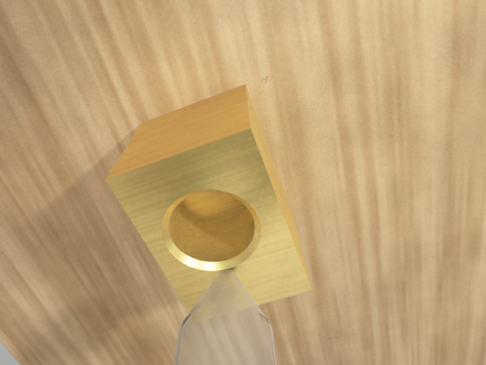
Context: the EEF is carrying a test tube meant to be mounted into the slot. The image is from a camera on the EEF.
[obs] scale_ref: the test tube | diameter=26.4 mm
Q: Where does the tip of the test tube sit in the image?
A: [226, 277]

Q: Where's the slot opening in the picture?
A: [211, 232]

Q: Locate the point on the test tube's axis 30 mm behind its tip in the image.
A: [225, 356]

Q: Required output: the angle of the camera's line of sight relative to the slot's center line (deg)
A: 37°

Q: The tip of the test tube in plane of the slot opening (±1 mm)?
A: no

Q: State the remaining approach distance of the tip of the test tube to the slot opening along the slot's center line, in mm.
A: 2.7 mm

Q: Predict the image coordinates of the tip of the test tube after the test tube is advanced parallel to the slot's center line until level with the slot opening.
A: [227, 271]

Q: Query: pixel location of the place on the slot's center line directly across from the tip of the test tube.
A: [211, 237]

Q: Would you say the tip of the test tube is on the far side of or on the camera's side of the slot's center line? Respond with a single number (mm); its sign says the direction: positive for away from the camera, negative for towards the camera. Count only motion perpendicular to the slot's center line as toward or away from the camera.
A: 16.2

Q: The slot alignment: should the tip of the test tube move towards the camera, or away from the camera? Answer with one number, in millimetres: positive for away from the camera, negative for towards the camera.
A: -16.2

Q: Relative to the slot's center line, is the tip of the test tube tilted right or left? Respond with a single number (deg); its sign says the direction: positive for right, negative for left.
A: 0

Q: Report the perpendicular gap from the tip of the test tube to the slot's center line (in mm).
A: 17.2 mm
